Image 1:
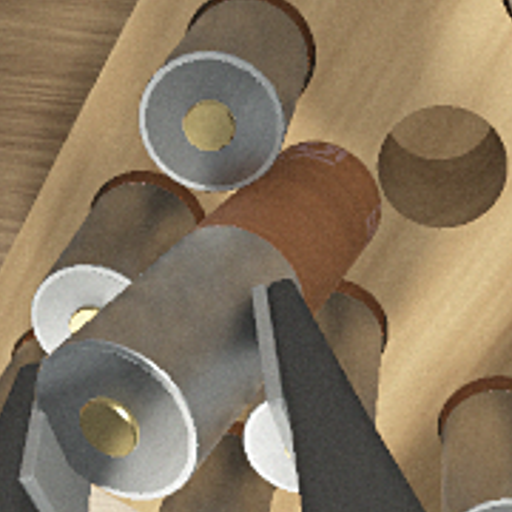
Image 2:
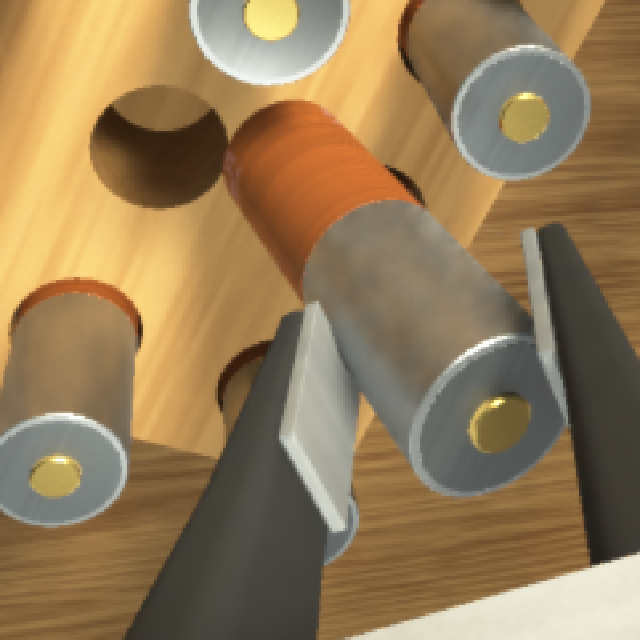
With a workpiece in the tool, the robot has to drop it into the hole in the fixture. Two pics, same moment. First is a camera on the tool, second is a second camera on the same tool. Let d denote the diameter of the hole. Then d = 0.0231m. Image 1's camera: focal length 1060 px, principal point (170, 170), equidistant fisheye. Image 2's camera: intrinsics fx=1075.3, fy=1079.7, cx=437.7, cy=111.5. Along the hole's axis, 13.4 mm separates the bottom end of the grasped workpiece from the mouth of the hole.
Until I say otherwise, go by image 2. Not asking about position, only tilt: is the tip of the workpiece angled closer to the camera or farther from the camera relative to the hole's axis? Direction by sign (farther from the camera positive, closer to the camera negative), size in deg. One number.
-1
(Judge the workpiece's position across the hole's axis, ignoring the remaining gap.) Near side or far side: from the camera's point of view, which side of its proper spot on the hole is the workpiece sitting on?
Near side
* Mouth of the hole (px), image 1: (442, 168)
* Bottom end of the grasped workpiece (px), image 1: (321, 200)
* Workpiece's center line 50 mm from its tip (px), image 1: (190, 342)
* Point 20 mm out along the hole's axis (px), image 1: (445, 215)
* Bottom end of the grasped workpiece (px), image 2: (285, 159)
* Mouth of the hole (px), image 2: (160, 148)
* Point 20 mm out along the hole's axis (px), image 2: (158, 203)
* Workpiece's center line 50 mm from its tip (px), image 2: (418, 322)
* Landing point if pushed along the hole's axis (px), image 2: (278, 126)
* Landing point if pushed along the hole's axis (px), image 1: (327, 170)
